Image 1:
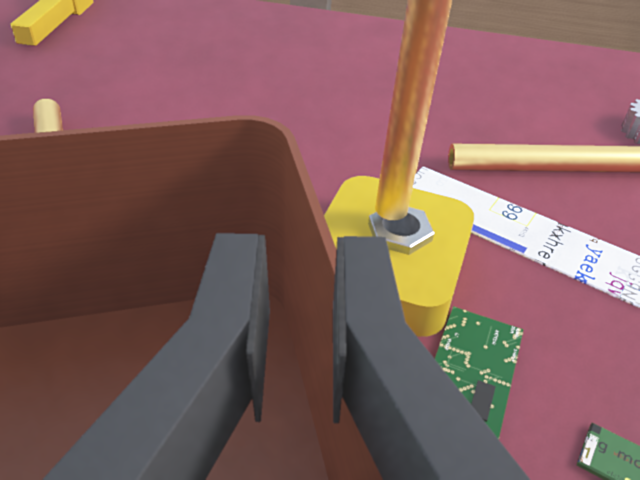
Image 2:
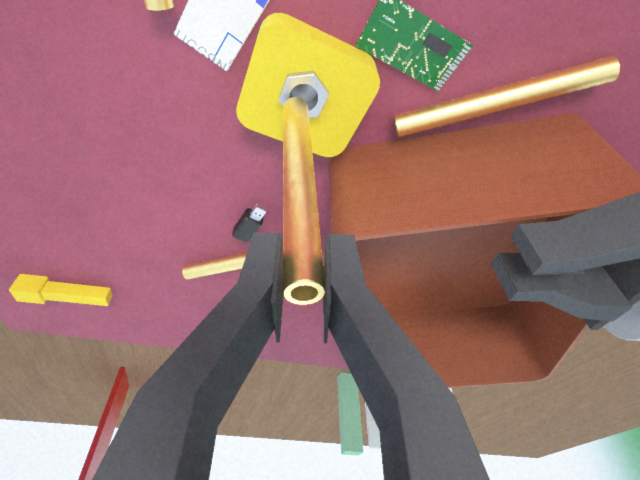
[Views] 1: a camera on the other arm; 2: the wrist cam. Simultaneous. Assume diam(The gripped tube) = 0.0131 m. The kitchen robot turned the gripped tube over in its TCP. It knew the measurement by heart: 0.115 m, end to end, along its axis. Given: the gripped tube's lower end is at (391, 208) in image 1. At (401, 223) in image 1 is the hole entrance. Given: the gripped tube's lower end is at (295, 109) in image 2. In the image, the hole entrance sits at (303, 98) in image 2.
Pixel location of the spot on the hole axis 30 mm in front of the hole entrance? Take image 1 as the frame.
(412, 161)
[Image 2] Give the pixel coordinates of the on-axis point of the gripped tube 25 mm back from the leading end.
(296, 134)
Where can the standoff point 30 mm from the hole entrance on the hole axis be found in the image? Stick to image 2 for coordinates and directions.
(302, 128)
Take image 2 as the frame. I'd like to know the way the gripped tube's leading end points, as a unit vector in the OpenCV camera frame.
[-0.06, -0.73, 0.68]
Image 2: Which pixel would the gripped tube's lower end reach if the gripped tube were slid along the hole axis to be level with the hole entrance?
(295, 105)
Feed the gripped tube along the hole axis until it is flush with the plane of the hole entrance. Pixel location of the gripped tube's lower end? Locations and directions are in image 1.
(390, 216)
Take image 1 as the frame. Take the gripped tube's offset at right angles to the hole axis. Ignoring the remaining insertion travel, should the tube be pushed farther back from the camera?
No.
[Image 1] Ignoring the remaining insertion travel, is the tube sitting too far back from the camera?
Yes.
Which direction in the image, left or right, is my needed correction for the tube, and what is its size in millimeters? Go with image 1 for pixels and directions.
Right, 4.9 mm
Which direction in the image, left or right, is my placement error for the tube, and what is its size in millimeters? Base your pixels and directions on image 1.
Left, 4.9 mm
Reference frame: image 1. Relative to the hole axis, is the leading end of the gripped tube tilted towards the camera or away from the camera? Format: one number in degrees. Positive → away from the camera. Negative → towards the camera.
3
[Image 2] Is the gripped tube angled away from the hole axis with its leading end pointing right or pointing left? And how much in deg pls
3 deg left
